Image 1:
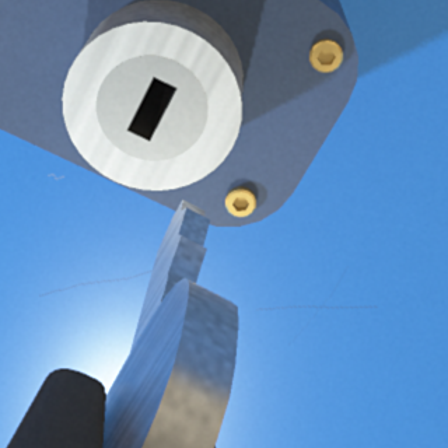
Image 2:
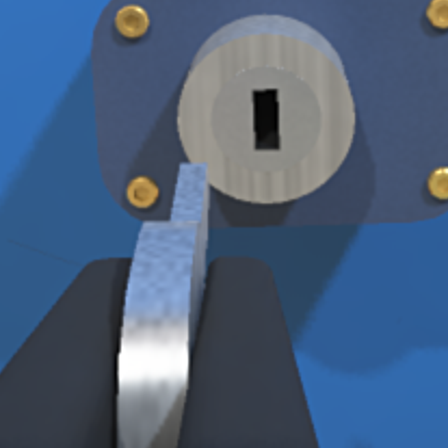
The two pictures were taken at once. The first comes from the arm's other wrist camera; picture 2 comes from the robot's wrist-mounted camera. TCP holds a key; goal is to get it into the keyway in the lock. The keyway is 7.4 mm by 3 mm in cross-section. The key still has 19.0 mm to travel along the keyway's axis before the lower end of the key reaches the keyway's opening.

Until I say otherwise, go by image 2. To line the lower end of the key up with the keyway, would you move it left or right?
Right

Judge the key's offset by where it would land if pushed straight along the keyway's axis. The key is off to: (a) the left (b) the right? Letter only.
a

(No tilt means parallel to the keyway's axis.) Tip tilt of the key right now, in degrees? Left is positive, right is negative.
+2°
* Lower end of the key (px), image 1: (189, 213)
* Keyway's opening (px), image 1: (151, 109)
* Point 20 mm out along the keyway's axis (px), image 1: (126, 186)
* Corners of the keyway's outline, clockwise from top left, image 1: (153, 76), (177, 88), (149, 141), (126, 130)
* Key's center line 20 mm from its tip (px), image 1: (161, 337)
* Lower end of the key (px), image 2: (196, 184)
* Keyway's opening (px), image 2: (266, 119)
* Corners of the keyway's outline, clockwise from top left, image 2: (252, 89), (278, 88), (280, 149), (254, 150)
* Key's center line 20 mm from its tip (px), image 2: (182, 297)
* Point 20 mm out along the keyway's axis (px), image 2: (264, 190)
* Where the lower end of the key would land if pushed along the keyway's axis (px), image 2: (210, 118)
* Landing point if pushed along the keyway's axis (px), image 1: (201, 136)
